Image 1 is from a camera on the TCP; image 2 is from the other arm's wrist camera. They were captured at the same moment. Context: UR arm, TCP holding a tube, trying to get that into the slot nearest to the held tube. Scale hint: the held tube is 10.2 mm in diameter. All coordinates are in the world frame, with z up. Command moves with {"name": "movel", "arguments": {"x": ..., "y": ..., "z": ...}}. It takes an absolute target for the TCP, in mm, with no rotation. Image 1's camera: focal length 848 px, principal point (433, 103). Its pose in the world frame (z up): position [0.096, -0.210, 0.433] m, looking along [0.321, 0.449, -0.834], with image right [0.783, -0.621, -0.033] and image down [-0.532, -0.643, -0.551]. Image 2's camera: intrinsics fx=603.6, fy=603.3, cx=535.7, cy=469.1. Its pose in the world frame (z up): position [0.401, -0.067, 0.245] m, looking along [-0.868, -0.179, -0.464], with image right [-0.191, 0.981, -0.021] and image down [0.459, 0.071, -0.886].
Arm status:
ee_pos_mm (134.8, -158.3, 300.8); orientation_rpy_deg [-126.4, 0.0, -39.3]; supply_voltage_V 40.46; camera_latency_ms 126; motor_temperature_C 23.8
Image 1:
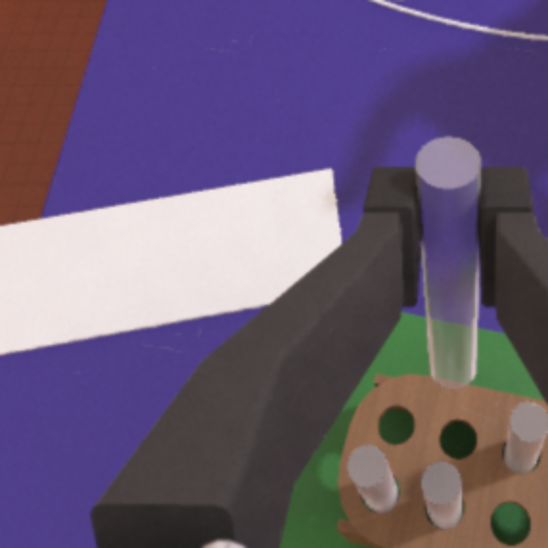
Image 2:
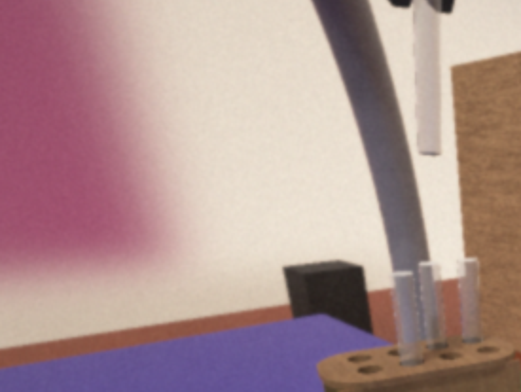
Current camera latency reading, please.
126 ms
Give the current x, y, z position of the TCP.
(134.8, -158.3, 300.8)
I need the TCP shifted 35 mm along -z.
{"name": "movel", "arguments": {"x": 134.8, "y": -158.3, "z": 265.8}}
